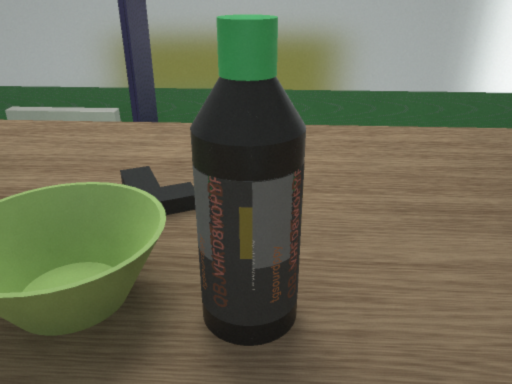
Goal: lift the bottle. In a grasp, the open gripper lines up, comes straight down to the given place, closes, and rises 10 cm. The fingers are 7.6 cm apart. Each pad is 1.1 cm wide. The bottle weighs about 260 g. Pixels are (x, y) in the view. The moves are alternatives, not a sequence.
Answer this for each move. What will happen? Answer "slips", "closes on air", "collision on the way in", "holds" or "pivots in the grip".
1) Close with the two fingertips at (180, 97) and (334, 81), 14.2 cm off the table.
slips
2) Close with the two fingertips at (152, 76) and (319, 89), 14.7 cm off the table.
closes on air
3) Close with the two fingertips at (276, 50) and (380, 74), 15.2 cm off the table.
closes on air
